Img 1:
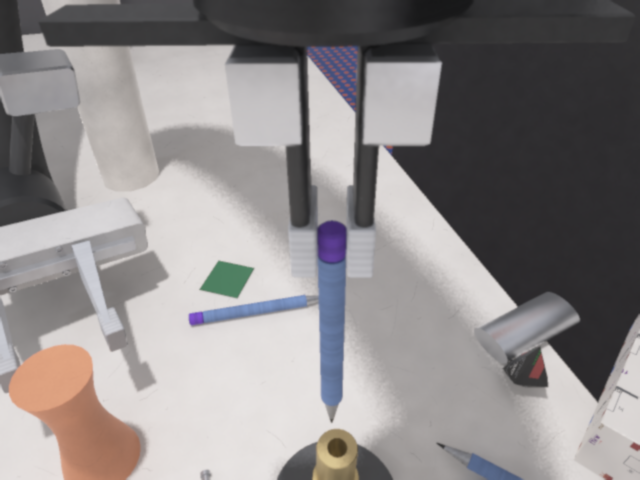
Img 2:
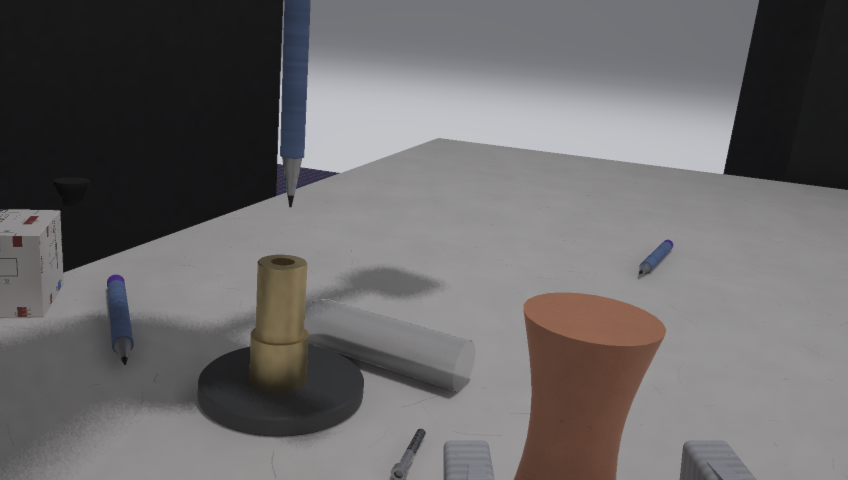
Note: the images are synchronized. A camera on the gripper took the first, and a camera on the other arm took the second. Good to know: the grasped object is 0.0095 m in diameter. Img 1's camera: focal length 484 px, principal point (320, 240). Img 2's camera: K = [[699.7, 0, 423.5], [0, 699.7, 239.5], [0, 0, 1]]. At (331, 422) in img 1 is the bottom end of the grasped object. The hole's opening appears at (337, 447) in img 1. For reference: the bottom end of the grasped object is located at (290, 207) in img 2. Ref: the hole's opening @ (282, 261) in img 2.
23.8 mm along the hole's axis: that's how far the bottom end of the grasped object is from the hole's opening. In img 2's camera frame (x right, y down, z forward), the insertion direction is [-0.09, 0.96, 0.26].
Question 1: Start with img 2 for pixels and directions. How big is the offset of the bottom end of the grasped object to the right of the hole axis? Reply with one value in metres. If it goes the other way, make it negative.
0.002

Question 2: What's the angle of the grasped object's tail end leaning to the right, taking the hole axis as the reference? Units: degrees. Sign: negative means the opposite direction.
0

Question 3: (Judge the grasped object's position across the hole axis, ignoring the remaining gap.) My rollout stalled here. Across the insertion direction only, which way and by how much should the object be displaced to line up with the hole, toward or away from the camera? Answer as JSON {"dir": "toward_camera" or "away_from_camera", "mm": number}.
{"dir": "away_from_camera", "mm": 2}

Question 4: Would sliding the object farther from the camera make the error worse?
No

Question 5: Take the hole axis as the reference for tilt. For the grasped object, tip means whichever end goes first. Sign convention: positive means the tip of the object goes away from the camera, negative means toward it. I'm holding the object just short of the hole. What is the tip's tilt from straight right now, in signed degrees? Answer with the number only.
2

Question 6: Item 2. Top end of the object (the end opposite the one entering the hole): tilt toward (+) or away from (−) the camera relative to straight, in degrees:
2°
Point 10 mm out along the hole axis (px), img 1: (337, 437)
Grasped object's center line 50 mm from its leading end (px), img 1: (331, 353)
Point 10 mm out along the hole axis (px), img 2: (283, 238)
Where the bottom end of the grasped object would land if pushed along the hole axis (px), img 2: (288, 263)
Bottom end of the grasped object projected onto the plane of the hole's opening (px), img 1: (330, 447)

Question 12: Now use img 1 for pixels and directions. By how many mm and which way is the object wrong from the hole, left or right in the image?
3 mm left

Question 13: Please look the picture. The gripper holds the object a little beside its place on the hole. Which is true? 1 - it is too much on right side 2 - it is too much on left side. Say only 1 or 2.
2
